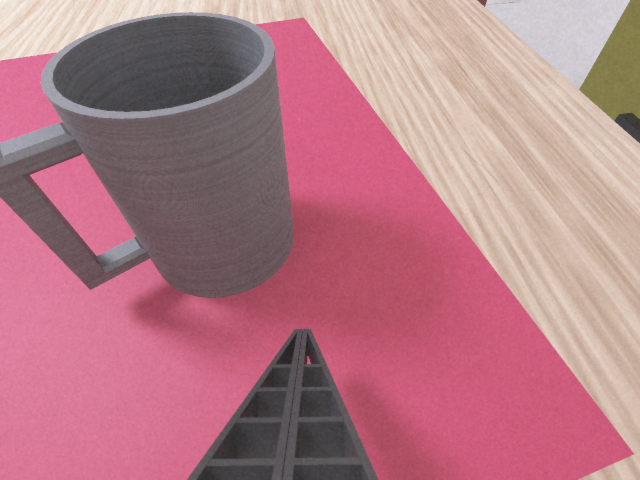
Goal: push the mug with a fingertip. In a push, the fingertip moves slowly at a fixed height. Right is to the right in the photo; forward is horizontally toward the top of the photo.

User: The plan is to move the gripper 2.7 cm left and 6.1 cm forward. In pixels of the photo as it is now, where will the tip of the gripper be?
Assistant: [252, 223]

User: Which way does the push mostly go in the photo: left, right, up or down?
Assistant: up

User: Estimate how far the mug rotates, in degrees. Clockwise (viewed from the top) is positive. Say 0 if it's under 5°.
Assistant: -15

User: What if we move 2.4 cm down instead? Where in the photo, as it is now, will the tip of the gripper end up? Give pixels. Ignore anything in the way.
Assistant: [305, 362]
